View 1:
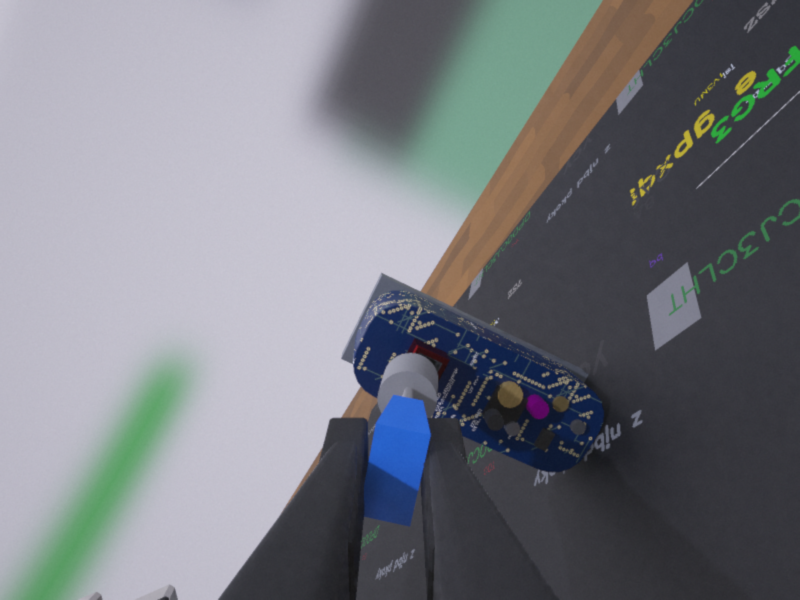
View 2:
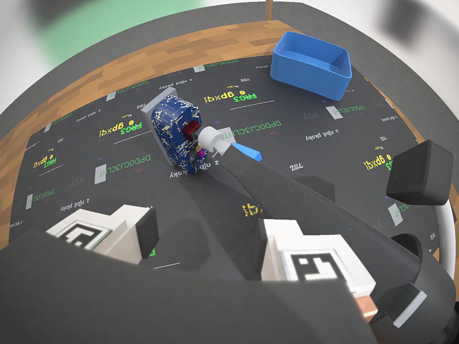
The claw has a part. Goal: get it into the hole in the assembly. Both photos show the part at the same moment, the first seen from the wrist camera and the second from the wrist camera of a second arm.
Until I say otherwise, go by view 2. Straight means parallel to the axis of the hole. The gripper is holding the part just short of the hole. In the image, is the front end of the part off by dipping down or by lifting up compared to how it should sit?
up
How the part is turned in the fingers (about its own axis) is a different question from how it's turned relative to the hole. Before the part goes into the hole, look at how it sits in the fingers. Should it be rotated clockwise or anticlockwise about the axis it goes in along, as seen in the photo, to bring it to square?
It should be rotated anticlockwise.
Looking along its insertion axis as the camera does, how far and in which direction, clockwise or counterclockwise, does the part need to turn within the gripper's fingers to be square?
It needs to turn 10° counterclockwise in the fingers.
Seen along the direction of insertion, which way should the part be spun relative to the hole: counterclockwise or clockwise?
It should be spun clockwise.
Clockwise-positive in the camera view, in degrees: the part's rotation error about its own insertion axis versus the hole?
-16°
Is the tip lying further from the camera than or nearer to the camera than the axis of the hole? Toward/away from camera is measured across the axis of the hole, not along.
Nearer
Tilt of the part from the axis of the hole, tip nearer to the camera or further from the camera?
Further
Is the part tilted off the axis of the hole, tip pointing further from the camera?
Yes
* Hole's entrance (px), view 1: [423, 372]
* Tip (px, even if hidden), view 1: [412, 369]
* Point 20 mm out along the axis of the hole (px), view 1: [432, 399]
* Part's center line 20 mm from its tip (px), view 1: [406, 403]
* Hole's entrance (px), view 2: [196, 133]
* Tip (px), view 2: [199, 131]
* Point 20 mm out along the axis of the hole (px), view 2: [217, 145]
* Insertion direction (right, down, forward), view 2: [-0.81, -0.50, 0.29]
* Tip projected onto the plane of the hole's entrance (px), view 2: [195, 129]
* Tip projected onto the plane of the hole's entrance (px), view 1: [411, 364]
